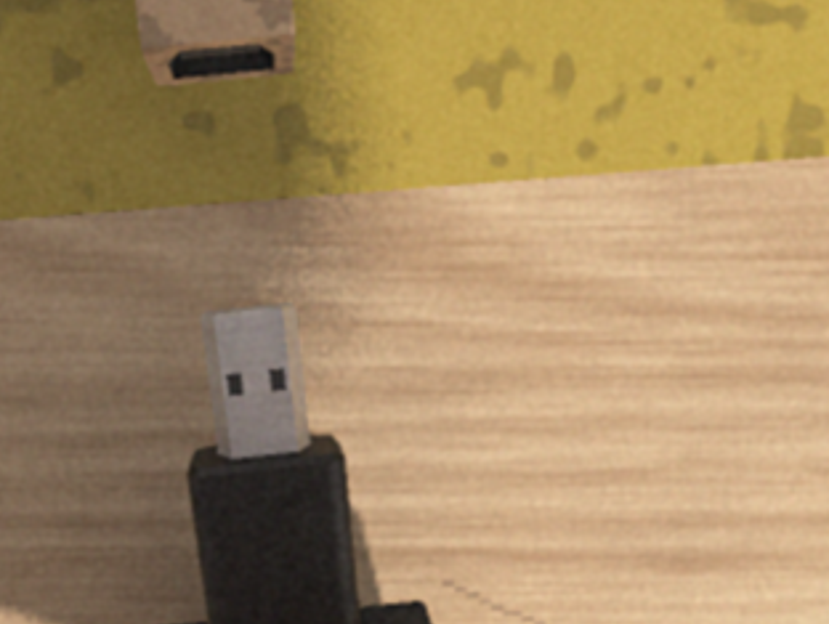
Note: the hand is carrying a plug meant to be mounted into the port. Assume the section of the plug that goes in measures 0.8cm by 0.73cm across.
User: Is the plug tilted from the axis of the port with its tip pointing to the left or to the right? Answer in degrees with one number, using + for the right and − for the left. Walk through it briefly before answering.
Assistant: Tip at [247, 308]
20 mm back along its center line: [275, 537]
If it were straight, that would be at [272, 542]
The difference has a component of 3.0 px to the right
At about 11.25 px/mm, that's 3.0 / 11.25 = 0.3 mm
Its tail end leans asin(0.3 / 20) = 1° that way, so its tip points to the left
Final answer: -1
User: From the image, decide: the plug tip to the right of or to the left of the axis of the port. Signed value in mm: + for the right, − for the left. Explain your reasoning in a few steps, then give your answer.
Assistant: Tip at [247, 308], port at [221, 61]
Gap along the axis ≈ 19.1 mm
Pushed straight in, it lands at [221, 61]
Its miss has a component of 0.0 px to the left
Scale that way ≈ 12.55 px/mm
Offset = 0.0 / 12.55 = 0.0 mm
Final answer: 0.0
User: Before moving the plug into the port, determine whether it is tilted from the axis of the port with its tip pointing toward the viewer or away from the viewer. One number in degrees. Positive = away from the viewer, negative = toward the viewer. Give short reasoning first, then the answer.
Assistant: Tip at [247, 308]
20 mm back along its center line: [275, 537]
If it were straight, that would be at [272, 542]
The difference has a component of 3.6 px away from the viewer
At about 1.9 px/mm, that's 3.6 / 1.9 = 1.9 mm
Its tail end leans asin(1.9 / 20) = 5° that way, so its tip points toward the viewer
Final answer: -5
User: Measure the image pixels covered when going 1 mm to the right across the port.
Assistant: 12.5
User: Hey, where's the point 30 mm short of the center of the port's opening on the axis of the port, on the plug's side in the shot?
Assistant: [261, 438]
